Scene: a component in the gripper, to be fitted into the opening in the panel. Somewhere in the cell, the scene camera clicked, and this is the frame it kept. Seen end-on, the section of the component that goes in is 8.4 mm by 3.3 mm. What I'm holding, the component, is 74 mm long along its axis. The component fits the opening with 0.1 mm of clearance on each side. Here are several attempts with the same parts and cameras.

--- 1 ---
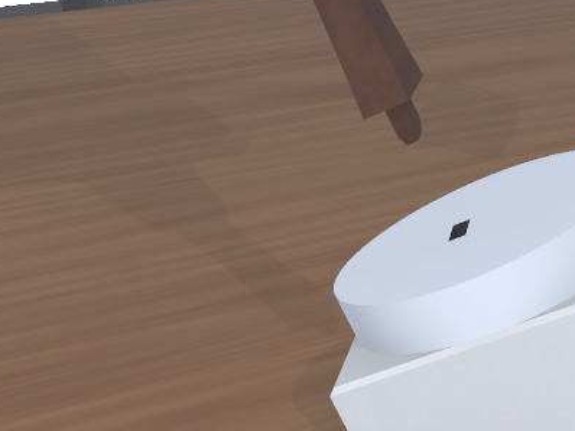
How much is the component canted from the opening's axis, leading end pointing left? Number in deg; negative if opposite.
0
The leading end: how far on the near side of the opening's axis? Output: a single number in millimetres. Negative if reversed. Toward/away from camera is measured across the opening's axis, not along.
0
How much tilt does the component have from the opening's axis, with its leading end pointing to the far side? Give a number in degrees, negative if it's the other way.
0
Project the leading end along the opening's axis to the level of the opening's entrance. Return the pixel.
(459, 230)
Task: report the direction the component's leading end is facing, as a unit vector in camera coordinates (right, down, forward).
[0.46, 0.87, 0.17]

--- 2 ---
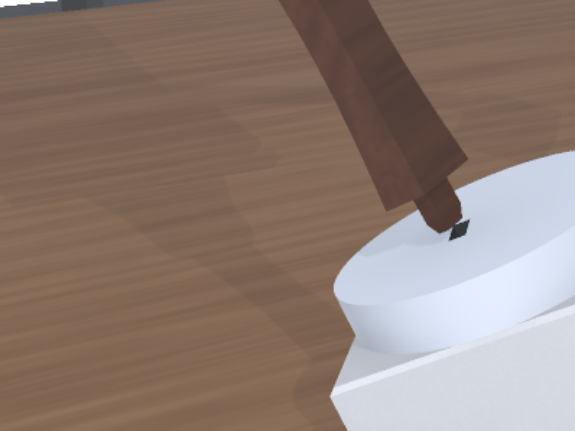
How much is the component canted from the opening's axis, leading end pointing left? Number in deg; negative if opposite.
-3
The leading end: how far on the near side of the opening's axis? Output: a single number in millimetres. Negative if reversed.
4
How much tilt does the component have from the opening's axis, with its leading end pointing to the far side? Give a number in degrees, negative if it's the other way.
-7
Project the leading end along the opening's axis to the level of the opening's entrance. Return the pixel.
(456, 237)
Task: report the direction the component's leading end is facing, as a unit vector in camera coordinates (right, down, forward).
[0.50, 0.87, 0.05]

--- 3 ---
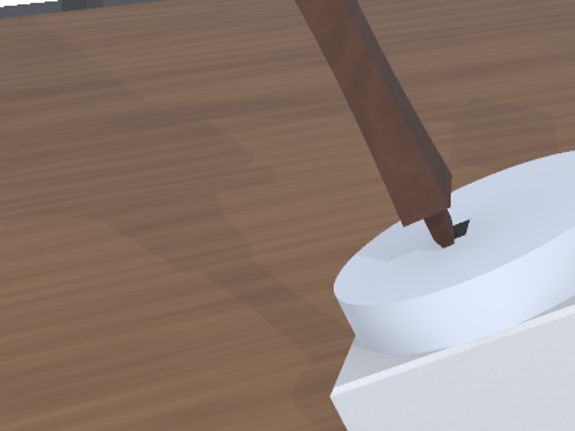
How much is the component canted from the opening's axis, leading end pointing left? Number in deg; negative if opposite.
-1
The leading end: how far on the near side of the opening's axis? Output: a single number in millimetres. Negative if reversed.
4
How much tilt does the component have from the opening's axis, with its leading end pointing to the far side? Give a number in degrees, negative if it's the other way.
2
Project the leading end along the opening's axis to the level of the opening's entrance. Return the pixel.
(449, 242)
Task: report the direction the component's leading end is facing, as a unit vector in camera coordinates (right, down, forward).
[0.48, 0.85, 0.21]

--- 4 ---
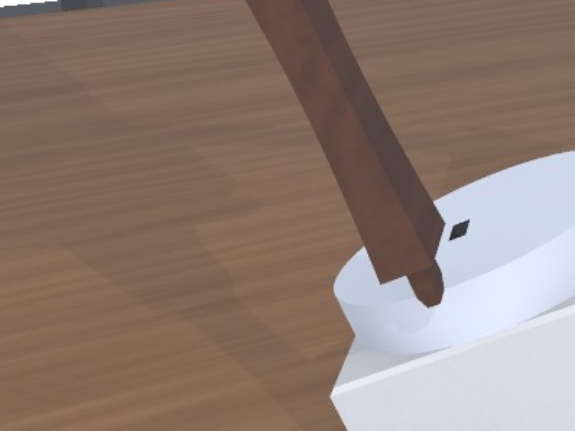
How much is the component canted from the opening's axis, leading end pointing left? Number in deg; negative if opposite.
0
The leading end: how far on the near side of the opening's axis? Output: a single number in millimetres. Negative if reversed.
32
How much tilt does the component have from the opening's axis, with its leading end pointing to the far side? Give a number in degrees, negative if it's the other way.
1
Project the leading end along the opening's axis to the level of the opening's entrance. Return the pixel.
(436, 299)
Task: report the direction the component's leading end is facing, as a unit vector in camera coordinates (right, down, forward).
[0.46, 0.87, 0.19]

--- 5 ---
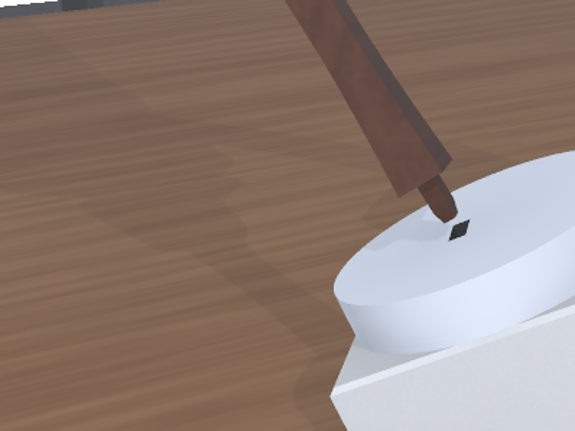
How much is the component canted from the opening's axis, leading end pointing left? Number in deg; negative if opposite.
-6
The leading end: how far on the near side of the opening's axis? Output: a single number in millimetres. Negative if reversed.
3
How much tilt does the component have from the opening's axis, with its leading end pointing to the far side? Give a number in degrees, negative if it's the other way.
-10
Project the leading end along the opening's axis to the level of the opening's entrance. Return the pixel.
(459, 235)
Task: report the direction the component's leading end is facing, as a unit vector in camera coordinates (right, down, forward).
[0.53, 0.85, -0.01]

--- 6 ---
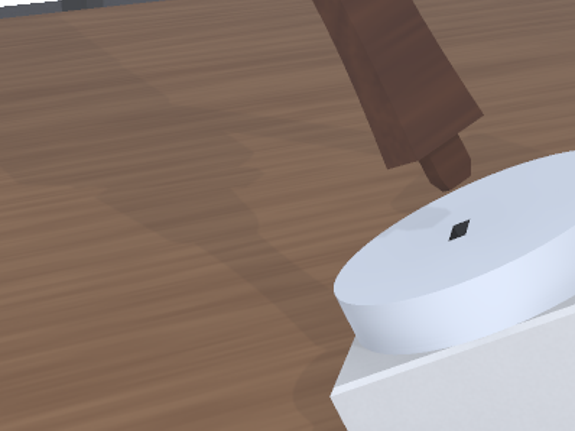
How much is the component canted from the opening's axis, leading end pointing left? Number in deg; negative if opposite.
-1
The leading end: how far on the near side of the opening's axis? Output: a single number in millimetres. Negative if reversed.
2
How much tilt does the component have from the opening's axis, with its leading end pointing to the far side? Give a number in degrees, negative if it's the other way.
-3
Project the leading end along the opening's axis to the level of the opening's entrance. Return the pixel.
(477, 225)
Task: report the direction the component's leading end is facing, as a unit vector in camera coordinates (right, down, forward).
[0.48, 0.87, 0.12]

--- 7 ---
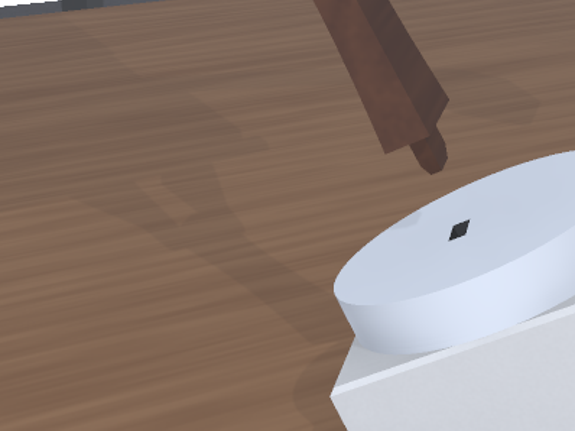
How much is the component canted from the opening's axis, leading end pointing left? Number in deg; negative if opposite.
-2
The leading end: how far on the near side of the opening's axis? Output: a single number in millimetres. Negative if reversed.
1
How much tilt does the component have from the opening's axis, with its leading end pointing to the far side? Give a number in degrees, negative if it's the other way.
3
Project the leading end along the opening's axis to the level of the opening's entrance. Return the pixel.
(468, 226)
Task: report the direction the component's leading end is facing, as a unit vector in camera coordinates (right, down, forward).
[0.50, 0.84, 0.21]

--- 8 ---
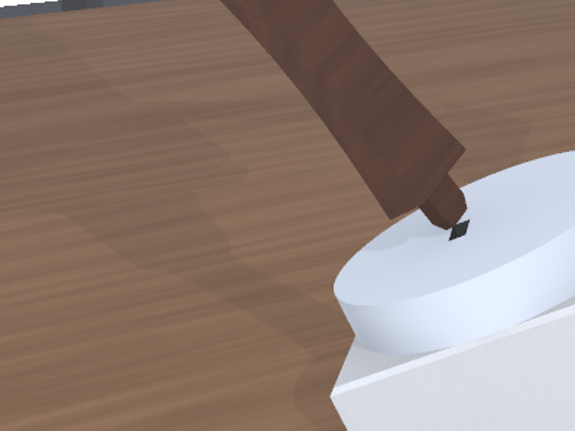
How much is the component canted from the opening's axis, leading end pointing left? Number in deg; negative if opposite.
-12
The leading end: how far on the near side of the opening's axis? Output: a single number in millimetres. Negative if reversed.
-2
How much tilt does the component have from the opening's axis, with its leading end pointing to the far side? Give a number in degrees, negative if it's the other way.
0
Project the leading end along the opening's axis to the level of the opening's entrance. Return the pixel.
(460, 226)
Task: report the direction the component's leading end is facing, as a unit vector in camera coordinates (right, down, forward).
[0.64, 0.76, 0.13]
